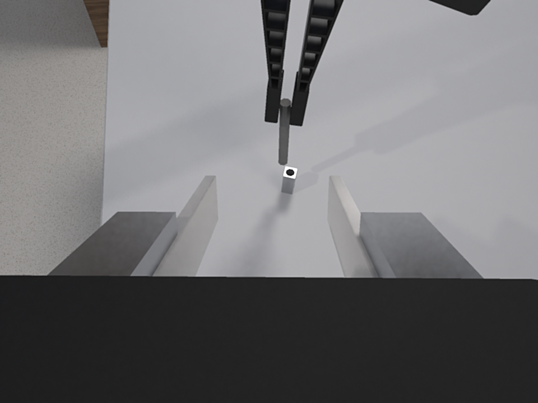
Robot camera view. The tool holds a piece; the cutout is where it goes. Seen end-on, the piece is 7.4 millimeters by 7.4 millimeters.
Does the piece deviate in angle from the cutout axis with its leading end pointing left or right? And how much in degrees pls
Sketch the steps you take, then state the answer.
Leading end at (283, 161)
50 mm back along its center line: (284, 119)
If it were straight, that would be at (287, 119)
The difference has a component of 3.1 px left
At about 1.42 px/mm, that's 3.1 / 1.42 = 2.2 mm
Its tail end leans asin(2.2 / 50) = 3° that way, so its leading end points right
=> right, 3 deg
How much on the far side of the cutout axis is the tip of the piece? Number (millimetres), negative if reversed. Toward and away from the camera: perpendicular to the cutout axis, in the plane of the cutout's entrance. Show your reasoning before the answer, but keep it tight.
Leading end at (283, 161), cutout at (290, 172)
Gap along the axis ≈ 10.6 mm
Pushed straight in, it lands at (282, 169)
Its miss has a component of 2.3 px away from the camera
Scale that way ≈ 0.98 px/mm
Offset = 2.3 / 0.98 = 2.3 mm
=> +2.3
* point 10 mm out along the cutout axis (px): (291, 165)
